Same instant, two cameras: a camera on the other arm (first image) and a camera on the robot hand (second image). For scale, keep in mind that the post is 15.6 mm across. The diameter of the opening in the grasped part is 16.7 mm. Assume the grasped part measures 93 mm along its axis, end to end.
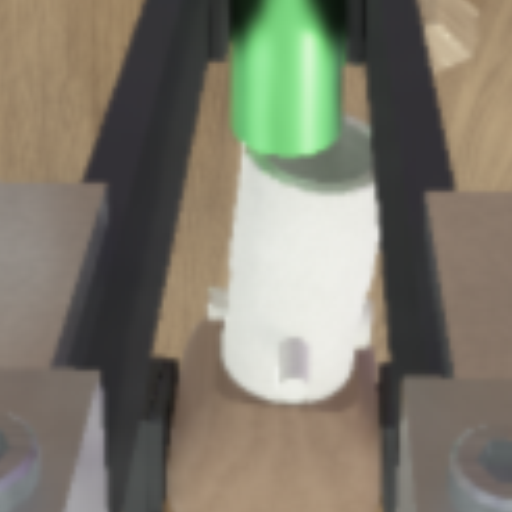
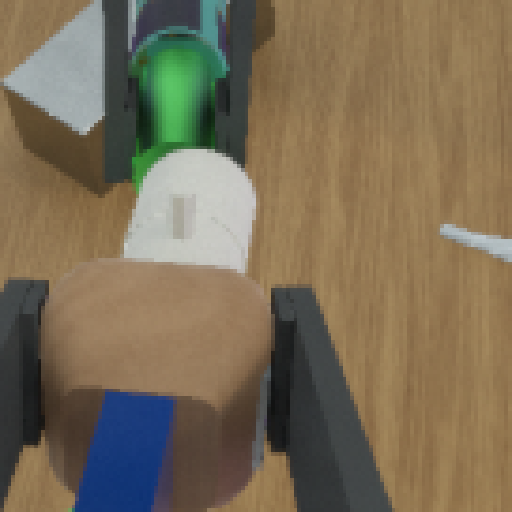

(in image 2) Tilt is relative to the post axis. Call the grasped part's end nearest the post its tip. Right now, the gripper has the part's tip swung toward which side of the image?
Right
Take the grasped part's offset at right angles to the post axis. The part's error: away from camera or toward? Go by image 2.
Away from the camera.
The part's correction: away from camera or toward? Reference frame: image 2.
Toward the camera.
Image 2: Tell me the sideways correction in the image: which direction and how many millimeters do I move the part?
Left, 4.5 mm
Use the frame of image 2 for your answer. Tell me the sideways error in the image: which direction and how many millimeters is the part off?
Right, 4.5 mm
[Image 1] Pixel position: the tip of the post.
[286, 123]
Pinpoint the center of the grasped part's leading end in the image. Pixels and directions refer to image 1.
[318, 147]
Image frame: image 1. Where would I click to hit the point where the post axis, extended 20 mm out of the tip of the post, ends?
[286, 238]
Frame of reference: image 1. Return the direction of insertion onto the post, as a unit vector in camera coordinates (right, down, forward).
[0.01, -0.91, -0.42]
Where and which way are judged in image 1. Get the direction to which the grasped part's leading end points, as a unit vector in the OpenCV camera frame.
[0.12, -0.90, -0.43]
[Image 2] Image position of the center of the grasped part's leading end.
[197, 199]
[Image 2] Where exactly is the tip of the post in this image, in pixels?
[174, 179]
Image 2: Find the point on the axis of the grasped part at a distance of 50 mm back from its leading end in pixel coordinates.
[160, 365]
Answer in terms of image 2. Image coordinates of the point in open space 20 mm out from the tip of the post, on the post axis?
[171, 235]
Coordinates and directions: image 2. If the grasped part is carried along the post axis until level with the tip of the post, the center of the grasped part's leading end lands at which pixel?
[197, 186]
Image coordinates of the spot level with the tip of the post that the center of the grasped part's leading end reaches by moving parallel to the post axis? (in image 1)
[319, 118]
